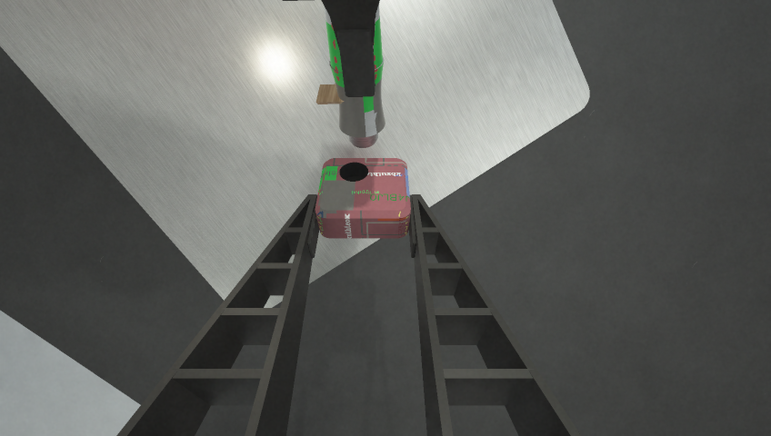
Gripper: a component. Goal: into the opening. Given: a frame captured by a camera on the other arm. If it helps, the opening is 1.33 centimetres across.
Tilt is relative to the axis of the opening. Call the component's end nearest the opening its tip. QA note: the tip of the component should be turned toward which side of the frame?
Left

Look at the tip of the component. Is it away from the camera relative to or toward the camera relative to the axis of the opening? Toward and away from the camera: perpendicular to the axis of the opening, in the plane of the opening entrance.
away

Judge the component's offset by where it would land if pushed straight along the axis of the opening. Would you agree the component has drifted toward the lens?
No

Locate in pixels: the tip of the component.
[363, 140]

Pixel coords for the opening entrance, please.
[353, 171]

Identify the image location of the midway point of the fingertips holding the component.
[363, 71]

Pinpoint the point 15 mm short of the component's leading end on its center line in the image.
[361, 109]

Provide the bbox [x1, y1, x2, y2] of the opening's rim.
[339, 162, 368, 181]

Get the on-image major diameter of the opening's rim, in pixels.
29 px

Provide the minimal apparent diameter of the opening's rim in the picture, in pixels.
19 px

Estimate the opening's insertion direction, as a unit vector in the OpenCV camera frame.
[0.00, 0.66, 0.75]

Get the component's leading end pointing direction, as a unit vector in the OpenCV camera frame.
[0.03, 0.63, 0.77]

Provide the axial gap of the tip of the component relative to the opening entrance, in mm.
12.5 mm

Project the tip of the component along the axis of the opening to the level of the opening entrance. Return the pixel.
[364, 162]

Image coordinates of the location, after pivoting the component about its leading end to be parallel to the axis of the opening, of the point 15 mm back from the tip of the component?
[362, 109]

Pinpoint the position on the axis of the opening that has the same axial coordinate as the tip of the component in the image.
[352, 149]
